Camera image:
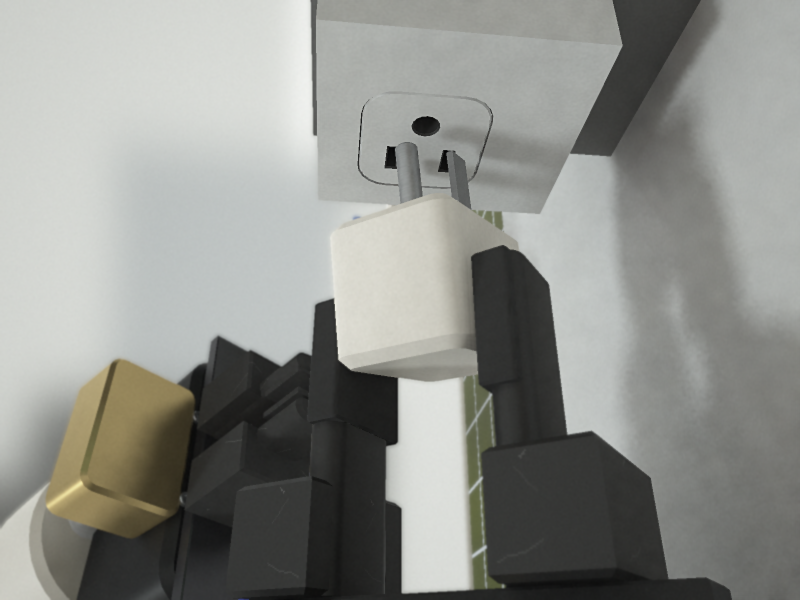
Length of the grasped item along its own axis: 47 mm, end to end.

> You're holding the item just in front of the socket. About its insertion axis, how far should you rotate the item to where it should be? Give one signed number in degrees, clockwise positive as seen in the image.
+38°
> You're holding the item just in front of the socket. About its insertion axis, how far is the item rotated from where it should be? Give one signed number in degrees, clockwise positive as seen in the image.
-38°
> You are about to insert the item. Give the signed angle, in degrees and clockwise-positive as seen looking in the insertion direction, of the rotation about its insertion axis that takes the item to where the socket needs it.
+38°
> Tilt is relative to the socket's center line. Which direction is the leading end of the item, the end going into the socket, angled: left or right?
left
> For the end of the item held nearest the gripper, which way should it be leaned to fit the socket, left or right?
left
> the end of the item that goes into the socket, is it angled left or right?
left
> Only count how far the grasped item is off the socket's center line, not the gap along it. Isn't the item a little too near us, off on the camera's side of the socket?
Yes
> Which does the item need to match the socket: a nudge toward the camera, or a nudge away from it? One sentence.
It needs a nudge away from the camera.
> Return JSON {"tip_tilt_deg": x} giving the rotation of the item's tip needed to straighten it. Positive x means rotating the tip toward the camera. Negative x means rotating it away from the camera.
{"tip_tilt_deg": -13}
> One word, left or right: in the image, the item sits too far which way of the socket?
left
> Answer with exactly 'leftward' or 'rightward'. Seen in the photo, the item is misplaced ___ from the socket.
leftward
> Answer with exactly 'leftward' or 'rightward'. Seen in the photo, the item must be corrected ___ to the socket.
rightward
